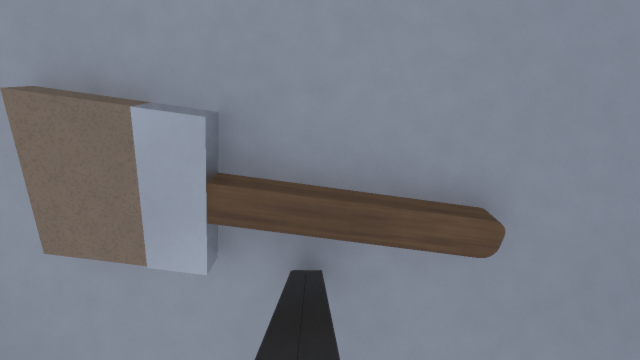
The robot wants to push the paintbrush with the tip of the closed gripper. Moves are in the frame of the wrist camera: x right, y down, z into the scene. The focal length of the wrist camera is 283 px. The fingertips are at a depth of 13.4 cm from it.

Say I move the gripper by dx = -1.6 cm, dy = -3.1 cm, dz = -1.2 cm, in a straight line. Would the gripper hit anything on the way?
Yes

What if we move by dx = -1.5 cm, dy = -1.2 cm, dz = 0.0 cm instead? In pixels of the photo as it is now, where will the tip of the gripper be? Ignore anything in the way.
(275, 251)

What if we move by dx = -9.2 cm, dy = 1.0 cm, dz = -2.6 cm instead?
(65, 326)

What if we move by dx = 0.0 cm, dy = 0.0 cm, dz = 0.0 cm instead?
(307, 277)

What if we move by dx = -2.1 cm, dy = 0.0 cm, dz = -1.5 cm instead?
(255, 291)
